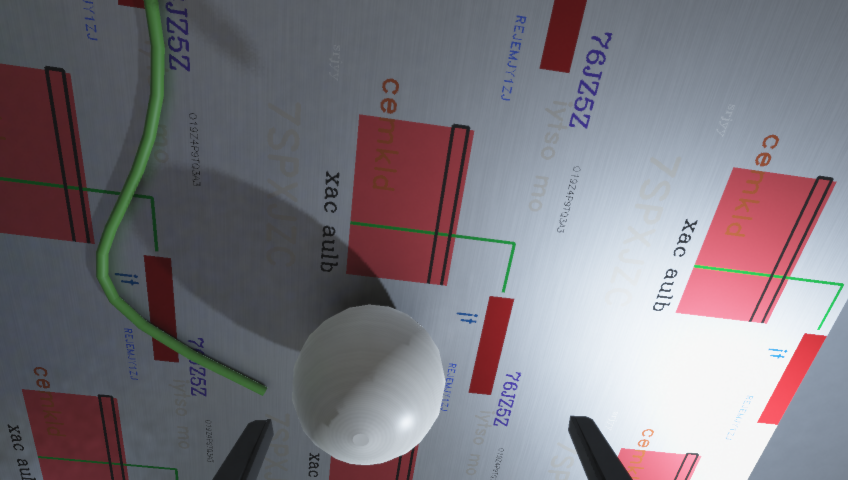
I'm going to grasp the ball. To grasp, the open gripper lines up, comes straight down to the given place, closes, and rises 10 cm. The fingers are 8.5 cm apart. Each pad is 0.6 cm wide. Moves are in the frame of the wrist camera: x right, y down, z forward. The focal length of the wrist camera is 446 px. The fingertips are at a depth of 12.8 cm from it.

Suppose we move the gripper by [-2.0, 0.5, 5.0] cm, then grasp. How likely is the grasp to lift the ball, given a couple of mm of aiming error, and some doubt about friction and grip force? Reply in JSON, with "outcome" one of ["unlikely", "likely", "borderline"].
{"outcome": "likely"}

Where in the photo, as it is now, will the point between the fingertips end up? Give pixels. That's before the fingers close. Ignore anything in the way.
[371, 385]
